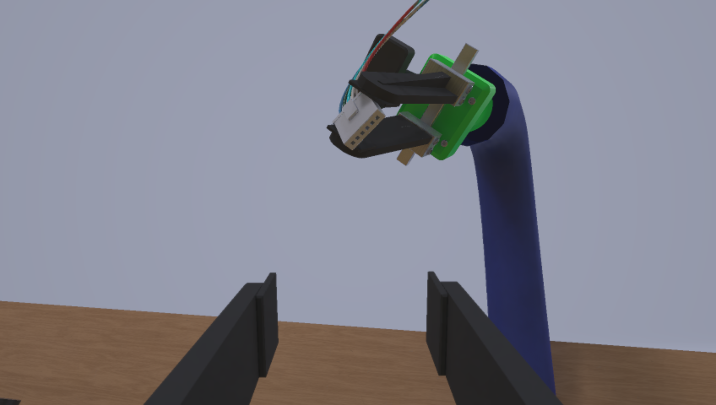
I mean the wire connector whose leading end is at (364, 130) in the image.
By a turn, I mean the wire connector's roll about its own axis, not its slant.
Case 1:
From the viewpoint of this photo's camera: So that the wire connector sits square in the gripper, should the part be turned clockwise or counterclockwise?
counterclockwise
